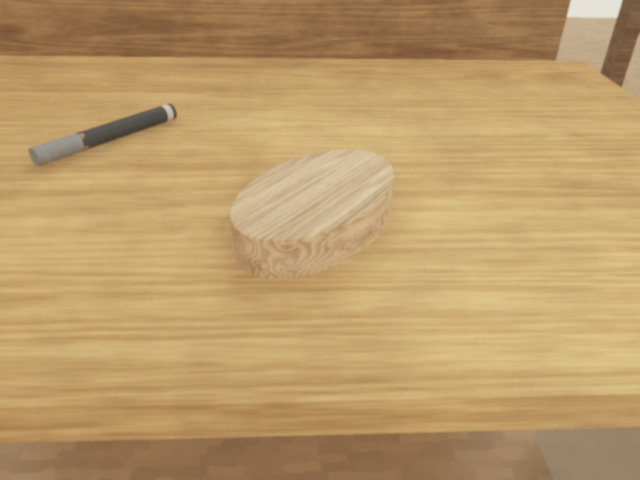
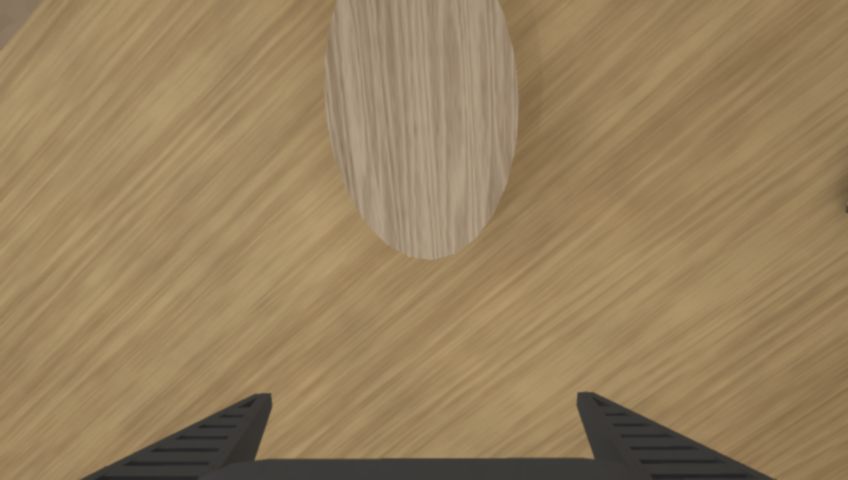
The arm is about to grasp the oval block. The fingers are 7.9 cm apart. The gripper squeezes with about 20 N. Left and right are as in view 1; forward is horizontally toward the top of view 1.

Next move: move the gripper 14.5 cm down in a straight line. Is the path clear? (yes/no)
yes
